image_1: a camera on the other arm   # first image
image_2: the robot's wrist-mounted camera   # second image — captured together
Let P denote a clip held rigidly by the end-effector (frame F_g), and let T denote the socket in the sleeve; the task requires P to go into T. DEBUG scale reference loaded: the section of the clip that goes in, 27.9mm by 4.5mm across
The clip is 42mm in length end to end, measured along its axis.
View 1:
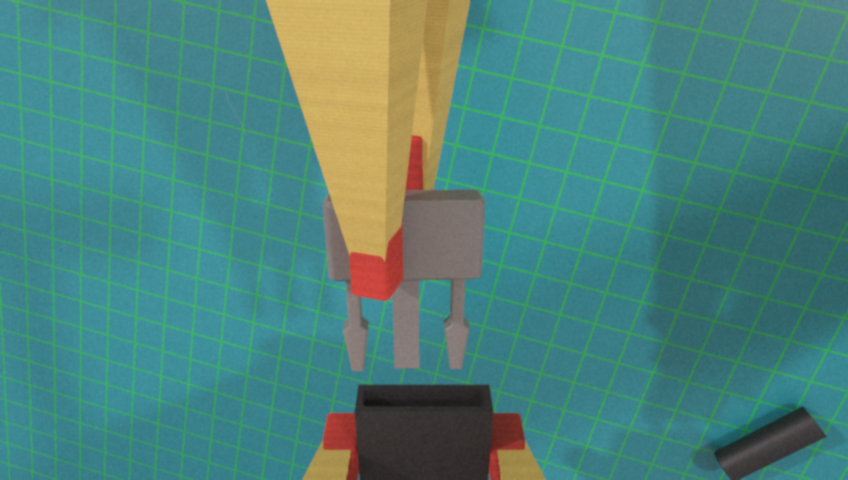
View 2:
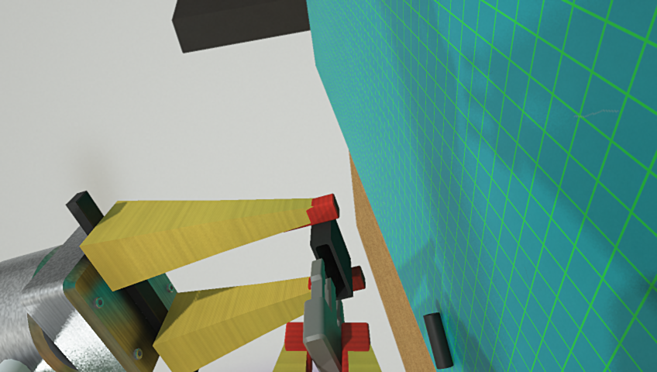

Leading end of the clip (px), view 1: [407, 363]
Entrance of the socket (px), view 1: [424, 397]
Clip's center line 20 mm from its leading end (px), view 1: [405, 289]
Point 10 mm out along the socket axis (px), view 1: [424, 365]
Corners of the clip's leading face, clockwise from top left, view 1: [353, 358], [460, 356], [462, 368], [351, 370]
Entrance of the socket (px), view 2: [332, 271]
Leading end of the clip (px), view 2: [327, 283]
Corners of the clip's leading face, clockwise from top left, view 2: [311, 261], [322, 258], [343, 304], [332, 306]
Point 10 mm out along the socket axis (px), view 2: [332, 288]
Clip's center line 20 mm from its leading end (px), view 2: [328, 320]
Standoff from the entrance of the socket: 11.1 mm
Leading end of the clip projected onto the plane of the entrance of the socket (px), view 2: [327, 265]
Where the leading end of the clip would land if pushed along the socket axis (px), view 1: [407, 400]
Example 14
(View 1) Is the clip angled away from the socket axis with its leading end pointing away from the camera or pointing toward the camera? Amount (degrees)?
1° toward
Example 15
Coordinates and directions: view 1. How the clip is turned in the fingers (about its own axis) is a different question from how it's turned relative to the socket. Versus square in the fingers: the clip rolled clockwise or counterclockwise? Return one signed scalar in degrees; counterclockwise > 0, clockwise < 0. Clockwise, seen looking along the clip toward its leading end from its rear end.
20
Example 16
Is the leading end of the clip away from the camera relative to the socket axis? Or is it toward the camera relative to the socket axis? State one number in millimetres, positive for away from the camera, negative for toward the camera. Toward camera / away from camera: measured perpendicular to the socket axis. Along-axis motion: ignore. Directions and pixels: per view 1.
-0.7
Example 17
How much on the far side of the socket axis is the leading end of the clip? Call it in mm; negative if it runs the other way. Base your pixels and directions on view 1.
-0.7
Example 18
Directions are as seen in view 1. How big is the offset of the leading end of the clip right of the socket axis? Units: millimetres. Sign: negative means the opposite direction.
-3.9
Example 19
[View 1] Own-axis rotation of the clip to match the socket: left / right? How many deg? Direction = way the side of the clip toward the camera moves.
2° left
